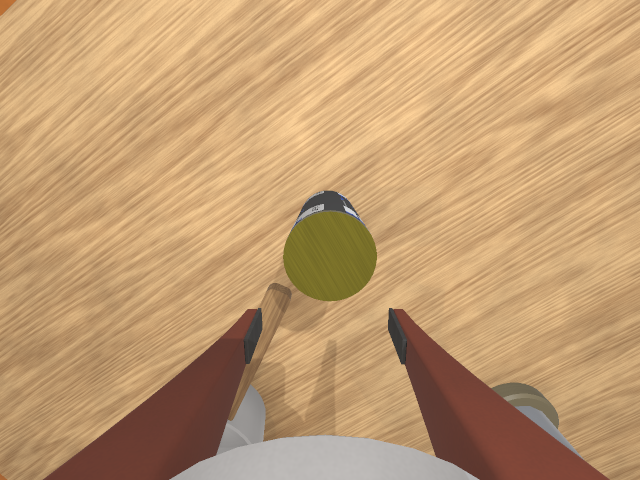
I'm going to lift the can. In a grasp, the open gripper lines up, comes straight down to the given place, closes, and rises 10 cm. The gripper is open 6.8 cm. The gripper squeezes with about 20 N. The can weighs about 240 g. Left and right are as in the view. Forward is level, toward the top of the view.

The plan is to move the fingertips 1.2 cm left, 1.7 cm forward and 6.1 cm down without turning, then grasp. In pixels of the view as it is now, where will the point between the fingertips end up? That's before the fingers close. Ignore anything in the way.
[308, 254]

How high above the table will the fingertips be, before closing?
8.8 cm

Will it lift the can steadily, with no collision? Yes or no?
No

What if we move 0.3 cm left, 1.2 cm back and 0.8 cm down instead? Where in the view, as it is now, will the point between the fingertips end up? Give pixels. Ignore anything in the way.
[320, 330]

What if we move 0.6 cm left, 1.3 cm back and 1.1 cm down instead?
[315, 329]

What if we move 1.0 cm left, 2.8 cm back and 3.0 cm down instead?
[309, 334]

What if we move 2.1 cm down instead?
[324, 301]
